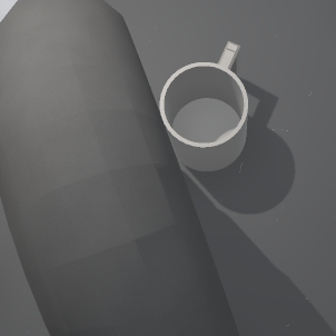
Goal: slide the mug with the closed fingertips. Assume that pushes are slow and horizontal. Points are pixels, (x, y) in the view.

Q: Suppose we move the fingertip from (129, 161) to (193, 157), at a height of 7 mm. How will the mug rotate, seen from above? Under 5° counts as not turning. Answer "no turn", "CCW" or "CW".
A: CCW
